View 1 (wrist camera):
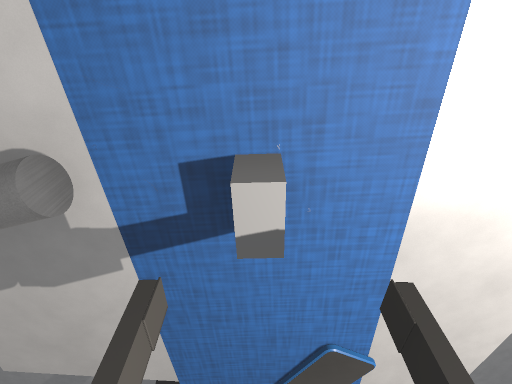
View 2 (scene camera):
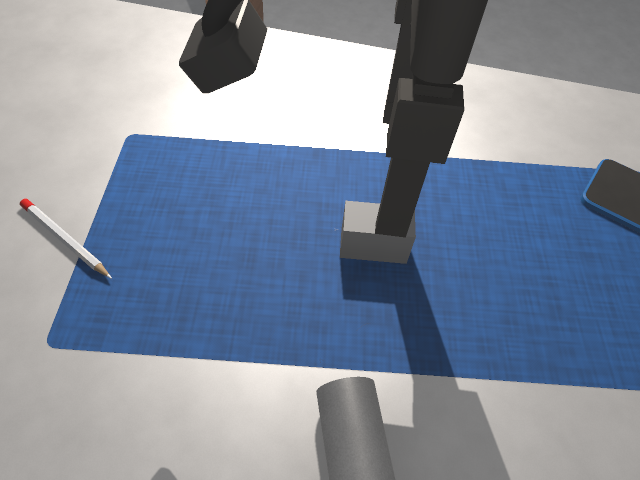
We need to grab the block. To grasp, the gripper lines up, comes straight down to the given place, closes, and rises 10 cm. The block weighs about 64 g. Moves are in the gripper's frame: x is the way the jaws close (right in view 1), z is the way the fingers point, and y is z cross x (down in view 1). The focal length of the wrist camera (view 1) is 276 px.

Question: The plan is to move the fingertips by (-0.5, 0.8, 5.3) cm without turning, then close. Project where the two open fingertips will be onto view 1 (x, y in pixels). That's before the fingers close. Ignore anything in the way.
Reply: (182, 231) and (340, 233)

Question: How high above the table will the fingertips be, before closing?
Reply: 3.6 cm

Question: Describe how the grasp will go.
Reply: It's held firmly, and lifts cleanly.

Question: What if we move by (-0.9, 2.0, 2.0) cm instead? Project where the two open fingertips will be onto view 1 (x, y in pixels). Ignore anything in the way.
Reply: (164, 286) and (345, 288)

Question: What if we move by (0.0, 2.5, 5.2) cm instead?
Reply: (192, 252) and (344, 254)

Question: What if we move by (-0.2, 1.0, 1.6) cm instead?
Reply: (173, 278) and (365, 280)

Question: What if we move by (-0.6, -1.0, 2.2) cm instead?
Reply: (161, 243) and (360, 245)
